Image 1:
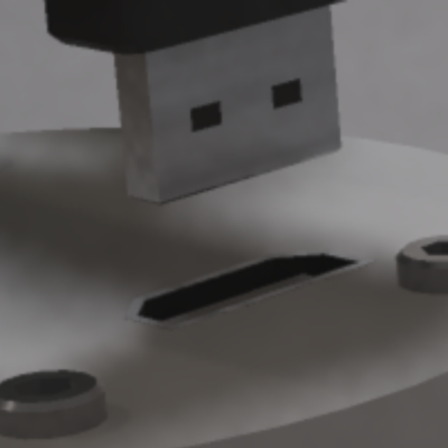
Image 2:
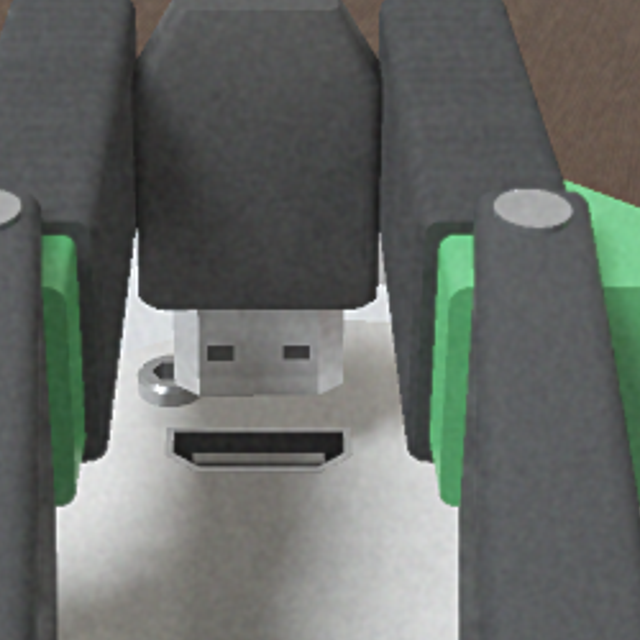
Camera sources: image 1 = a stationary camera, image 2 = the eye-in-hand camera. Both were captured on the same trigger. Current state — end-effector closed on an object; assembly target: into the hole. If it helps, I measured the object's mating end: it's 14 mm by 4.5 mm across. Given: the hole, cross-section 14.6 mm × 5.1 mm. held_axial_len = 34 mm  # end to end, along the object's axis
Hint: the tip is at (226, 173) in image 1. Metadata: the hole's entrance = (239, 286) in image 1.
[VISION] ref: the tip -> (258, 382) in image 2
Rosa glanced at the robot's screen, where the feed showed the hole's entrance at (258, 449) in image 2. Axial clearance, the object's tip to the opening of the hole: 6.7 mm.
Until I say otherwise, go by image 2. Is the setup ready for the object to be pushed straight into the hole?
Yes. It's lined up and straight, so guide it straight in.

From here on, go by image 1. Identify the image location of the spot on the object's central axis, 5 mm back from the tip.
(218, 87)

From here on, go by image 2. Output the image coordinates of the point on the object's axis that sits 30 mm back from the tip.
(257, 49)

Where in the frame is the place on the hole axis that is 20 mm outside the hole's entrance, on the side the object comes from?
(258, 240)

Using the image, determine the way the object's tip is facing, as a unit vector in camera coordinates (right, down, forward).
[0.01, 0.93, 0.37]

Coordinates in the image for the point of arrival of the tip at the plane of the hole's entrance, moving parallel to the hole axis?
(258, 450)

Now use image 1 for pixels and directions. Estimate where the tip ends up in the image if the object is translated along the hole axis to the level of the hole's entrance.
(236, 285)
